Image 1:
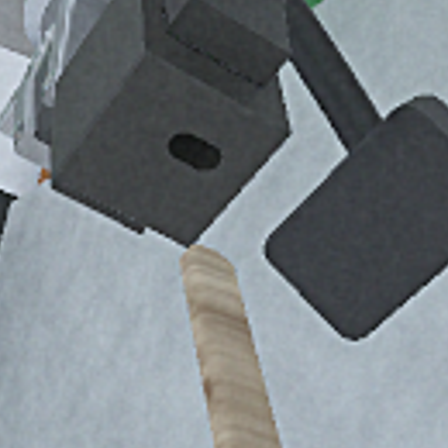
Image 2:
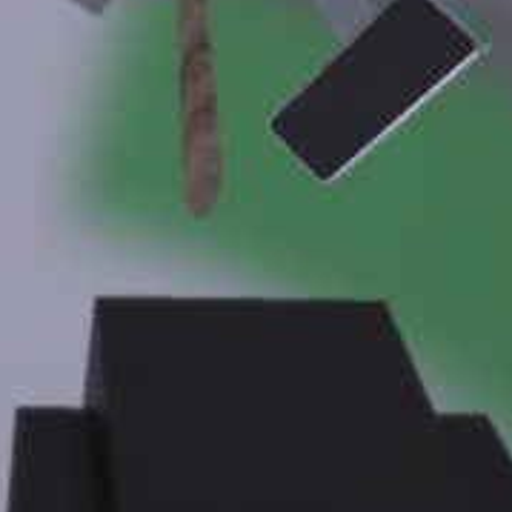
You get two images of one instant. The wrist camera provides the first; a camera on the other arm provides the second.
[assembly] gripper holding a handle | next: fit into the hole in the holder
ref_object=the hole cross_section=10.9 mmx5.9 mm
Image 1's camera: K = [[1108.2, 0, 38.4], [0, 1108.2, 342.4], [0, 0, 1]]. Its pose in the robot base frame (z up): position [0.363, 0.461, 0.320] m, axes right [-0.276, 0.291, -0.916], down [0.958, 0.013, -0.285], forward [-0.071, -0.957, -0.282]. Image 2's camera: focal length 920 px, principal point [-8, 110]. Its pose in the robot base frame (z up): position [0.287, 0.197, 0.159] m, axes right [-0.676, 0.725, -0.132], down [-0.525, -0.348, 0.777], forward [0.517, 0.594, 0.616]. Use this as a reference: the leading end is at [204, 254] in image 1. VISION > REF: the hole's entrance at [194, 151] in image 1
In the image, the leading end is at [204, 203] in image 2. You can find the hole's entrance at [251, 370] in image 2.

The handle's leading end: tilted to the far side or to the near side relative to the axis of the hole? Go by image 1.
Far side
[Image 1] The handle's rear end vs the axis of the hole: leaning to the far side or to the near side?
Near side
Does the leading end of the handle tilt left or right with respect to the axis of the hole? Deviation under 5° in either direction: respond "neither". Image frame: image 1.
neither
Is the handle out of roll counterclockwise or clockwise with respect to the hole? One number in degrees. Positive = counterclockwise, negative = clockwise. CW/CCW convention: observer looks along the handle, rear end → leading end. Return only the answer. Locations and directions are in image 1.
+8
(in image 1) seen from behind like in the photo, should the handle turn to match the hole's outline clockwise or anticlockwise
clockwise
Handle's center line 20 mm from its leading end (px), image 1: [219, 321]
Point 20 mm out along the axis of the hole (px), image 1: [201, 217]
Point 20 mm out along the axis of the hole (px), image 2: [218, 250]
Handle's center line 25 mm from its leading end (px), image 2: [198, 110]
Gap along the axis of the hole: 30.0 mm
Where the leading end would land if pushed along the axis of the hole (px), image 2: [249, 372]
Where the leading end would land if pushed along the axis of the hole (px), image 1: [192, 152]
